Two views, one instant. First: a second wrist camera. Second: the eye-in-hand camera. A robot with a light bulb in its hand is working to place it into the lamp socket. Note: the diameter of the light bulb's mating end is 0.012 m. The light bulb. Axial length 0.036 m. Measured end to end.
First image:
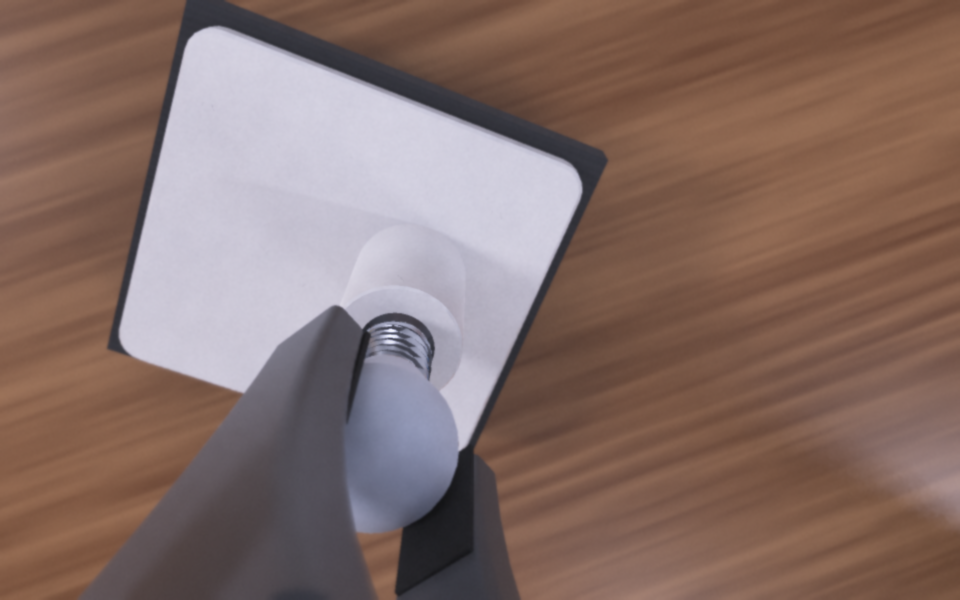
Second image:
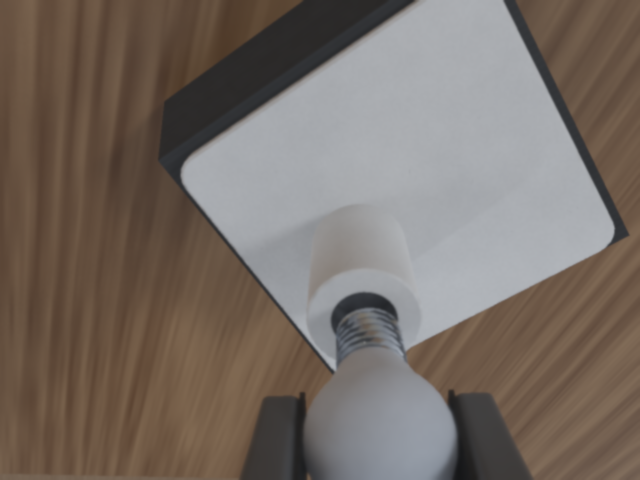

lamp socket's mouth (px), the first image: (396, 347)
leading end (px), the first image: (394, 353)
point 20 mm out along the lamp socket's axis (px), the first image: (382, 415)
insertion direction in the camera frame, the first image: [0.00, -0.41, 0.91]
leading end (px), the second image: (368, 334)
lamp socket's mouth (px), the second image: (364, 320)
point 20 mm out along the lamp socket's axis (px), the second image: (370, 394)
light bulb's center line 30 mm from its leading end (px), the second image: (381, 467)
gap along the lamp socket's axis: 3 mm
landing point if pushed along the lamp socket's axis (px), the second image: (367, 323)
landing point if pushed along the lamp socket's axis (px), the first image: (396, 342)
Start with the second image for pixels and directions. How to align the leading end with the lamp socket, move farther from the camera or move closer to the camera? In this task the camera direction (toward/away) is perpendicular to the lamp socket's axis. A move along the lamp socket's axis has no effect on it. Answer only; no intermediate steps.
closer
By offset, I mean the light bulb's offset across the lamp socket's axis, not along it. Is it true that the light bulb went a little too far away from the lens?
Yes
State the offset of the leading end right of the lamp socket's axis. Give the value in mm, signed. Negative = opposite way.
1
